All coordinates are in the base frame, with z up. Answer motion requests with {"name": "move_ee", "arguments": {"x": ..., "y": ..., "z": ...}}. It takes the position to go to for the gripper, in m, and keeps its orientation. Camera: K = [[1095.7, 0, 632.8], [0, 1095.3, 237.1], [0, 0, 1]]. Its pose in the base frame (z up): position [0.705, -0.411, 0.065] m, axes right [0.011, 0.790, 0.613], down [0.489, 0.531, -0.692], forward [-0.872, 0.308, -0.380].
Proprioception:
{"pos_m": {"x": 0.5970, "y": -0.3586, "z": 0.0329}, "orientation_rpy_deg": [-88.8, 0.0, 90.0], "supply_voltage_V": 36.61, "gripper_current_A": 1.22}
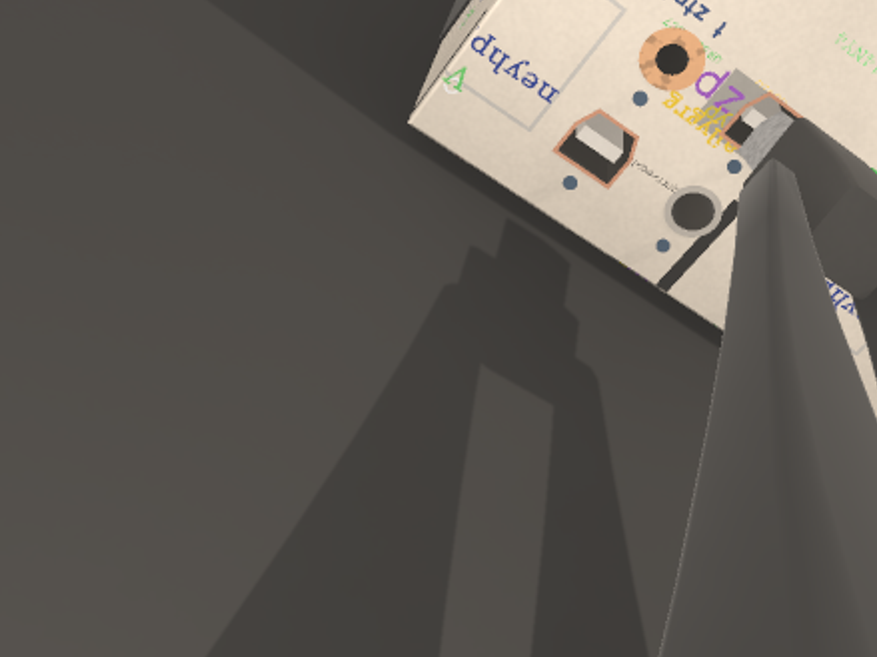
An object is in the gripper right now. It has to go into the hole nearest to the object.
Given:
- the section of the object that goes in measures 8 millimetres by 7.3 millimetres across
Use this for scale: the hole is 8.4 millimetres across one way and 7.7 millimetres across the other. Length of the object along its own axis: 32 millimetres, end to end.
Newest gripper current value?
1.22 A

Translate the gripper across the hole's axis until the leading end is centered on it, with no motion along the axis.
{"name": "move_ee", "arguments": {"x": 0.5970, "y": -0.3594, "z": 0.0323}}

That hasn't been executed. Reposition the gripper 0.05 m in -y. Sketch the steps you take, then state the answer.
Now at {"x": 0.5970, "y": -0.3586, "z": 0.0329}
Move by {"x": 0.0000, "y": -0.0500, "z": 0.0000}
x: 0.5970 + 0.0000 = 0.5970
y: -0.3586 - 0.0500 = -0.4086
z: 0.0329 + 0.0000 = 0.0329
Answer: {"name": "move_ee", "arguments": {"x": 0.5970, "y": -0.4086, "z": 0.0329}}
